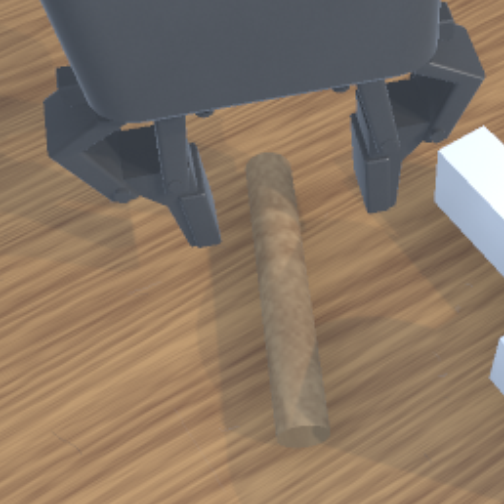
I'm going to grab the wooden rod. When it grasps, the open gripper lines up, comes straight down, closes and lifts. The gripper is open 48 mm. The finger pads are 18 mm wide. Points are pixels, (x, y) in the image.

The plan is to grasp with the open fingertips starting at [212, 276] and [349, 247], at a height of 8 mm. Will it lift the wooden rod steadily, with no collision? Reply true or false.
true
